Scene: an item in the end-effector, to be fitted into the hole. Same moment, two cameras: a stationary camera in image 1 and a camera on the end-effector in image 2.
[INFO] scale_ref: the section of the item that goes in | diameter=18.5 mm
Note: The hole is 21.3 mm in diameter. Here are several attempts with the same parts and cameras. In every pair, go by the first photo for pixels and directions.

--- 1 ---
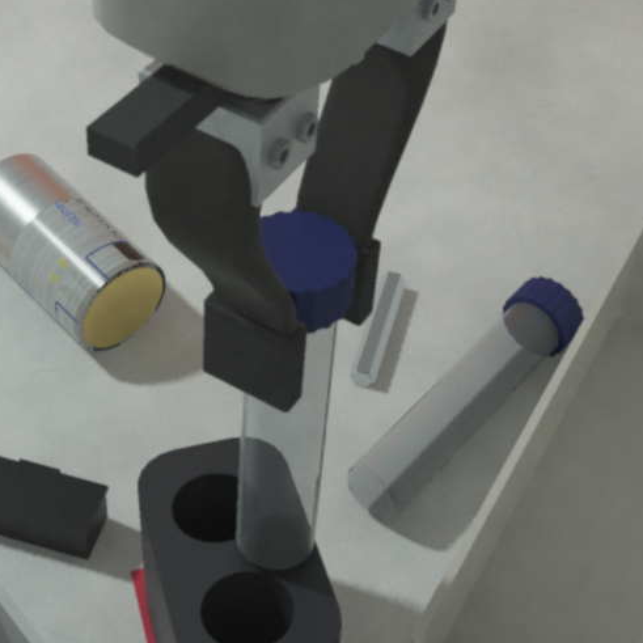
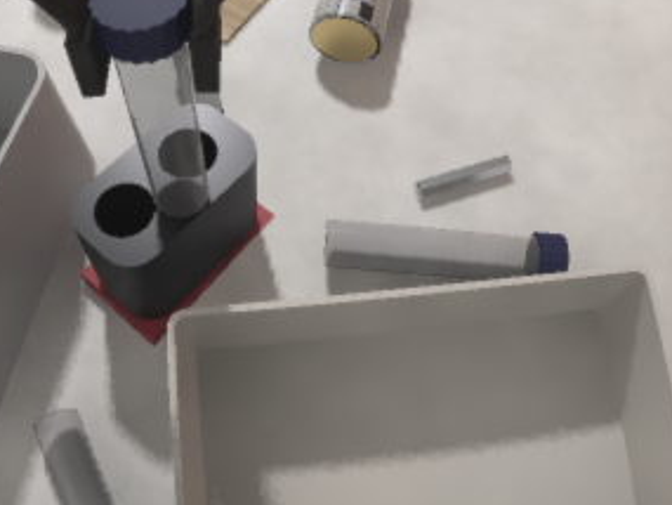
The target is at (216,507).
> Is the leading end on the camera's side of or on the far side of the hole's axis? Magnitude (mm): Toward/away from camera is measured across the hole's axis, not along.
Camera's side, 10.7 mm
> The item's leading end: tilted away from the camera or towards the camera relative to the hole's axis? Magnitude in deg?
Away, 2 degrees
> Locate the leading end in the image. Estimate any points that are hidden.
(275,538)
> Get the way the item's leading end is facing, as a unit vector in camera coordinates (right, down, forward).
[-0.08, 0.73, 0.68]

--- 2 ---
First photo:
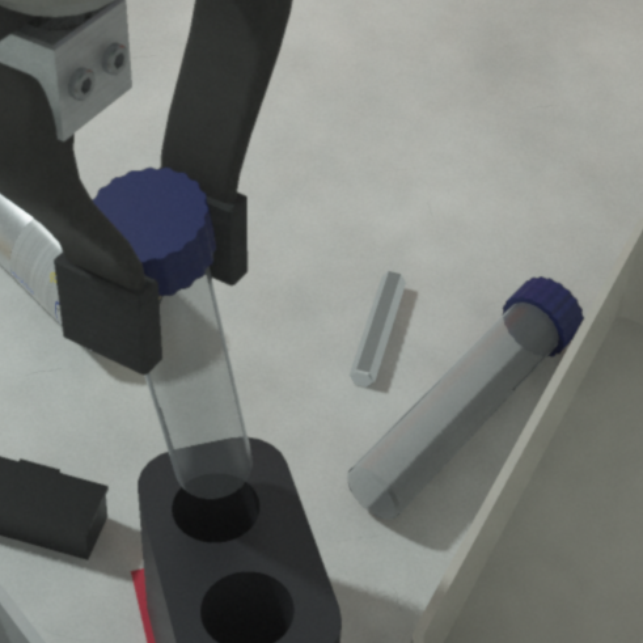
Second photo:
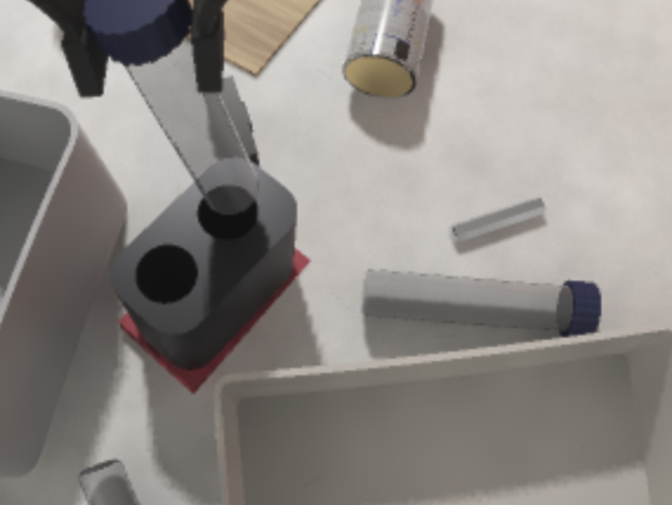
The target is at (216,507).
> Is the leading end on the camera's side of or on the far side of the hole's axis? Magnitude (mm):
Far side, 2.9 mm
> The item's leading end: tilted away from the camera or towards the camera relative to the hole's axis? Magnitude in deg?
Away, 10 degrees
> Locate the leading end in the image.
(214,466)
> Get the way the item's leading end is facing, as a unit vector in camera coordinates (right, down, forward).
[0.06, 0.62, 0.78]
